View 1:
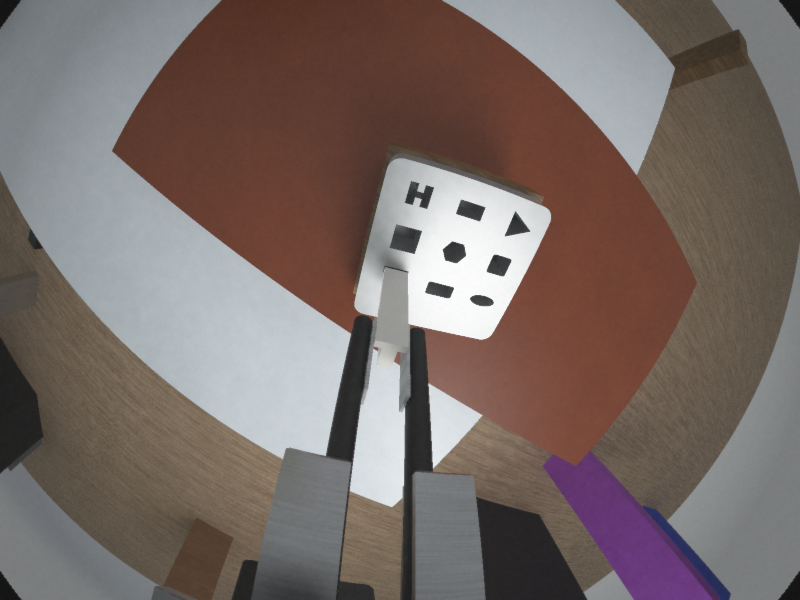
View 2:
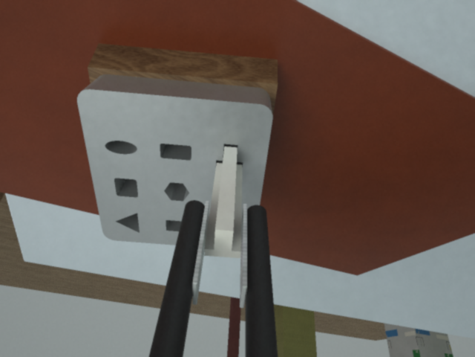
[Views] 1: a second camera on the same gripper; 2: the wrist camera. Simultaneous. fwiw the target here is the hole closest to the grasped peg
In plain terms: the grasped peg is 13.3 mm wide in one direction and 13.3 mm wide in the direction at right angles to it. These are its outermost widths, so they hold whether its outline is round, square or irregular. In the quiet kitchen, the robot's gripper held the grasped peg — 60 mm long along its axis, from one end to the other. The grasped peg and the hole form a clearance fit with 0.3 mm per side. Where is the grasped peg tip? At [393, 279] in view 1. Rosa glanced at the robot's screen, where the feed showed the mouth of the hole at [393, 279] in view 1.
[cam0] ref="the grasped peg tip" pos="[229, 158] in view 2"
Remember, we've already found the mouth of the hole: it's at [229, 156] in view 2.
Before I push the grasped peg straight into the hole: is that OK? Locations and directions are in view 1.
Yes. It's lined up and straight, so guide it straight in.
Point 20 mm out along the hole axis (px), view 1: [392, 298]
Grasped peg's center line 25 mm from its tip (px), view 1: [391, 305]
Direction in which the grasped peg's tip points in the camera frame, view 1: [0.02, -0.56, 0.83]
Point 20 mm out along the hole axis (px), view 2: [228, 178]
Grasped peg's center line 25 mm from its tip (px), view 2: [227, 187]
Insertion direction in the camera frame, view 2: [0.03, -0.56, 0.83]
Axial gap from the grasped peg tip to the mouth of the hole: 1.6 mm
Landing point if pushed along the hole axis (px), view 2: [230, 157]
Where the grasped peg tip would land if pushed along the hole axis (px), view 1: [393, 278]
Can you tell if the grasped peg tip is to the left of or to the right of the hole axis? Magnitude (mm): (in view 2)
Right, 0.1 mm
